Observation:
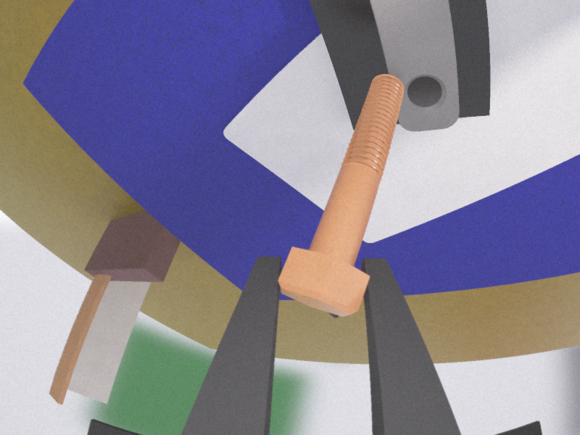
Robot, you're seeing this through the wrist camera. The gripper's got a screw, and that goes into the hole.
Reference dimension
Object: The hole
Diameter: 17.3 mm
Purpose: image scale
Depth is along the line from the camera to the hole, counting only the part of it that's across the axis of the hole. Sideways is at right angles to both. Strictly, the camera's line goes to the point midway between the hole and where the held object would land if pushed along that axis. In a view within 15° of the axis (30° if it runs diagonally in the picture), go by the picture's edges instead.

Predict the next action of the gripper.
Tilt the screw's rear end 15.6 deg right and 8.6 deg towards the camera, pivoting on its tip. Shift the screw 16.7 mm right and 8.6 mm away from the camera. Then guide it straight in.
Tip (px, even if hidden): [388, 86]
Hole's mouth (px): [425, 94]
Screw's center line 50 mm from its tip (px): [361, 171]
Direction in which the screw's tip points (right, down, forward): [0.37, -0.86, 0.34]
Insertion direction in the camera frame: [0.19, -0.79, 0.59]
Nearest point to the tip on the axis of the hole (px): [426, 96]
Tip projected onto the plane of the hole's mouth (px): [387, 84]
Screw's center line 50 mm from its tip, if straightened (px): [394, 156]
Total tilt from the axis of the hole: 17.8 deg
